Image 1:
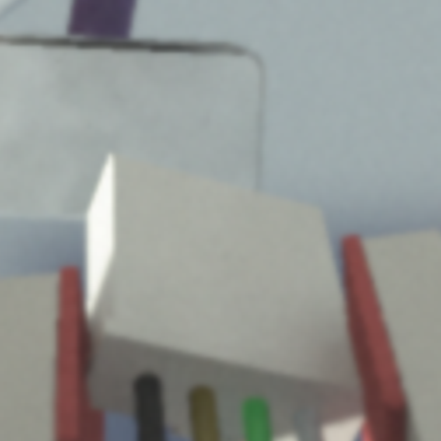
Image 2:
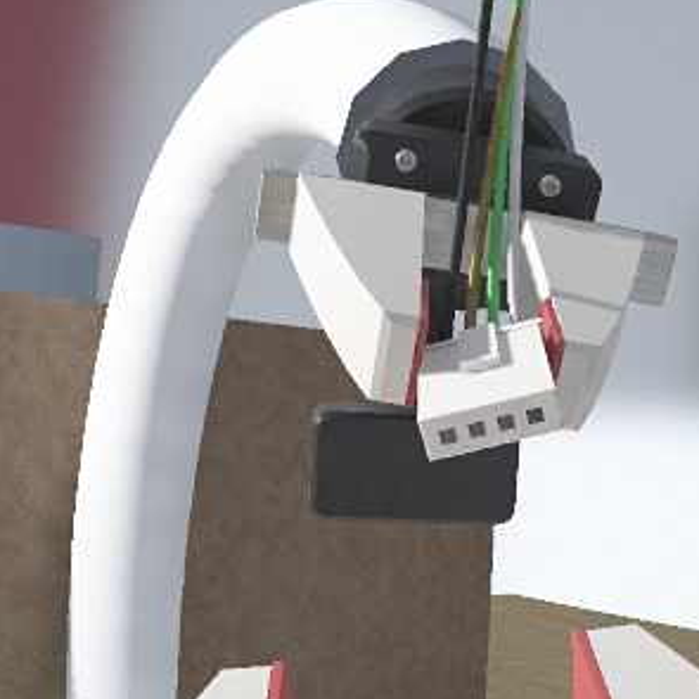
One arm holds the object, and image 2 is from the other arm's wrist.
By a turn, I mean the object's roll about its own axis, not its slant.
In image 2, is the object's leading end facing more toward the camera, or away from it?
toward
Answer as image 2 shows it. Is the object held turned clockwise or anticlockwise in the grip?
anticlockwise
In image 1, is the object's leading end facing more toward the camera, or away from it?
away
